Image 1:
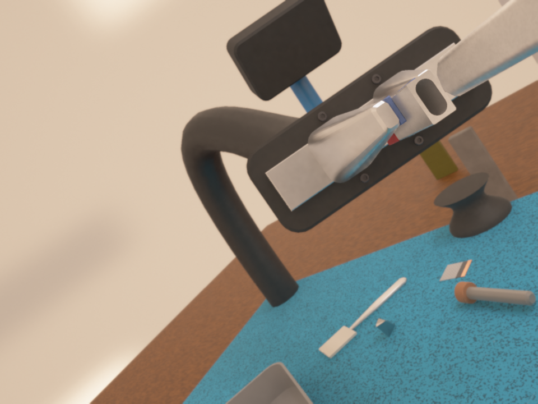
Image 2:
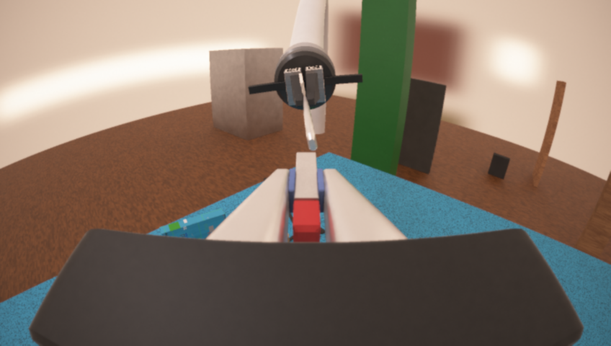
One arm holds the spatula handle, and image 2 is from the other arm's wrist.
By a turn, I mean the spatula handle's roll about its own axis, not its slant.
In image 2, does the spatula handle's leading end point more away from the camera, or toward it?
Toward

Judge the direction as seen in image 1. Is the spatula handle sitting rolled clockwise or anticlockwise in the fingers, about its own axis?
Clockwise
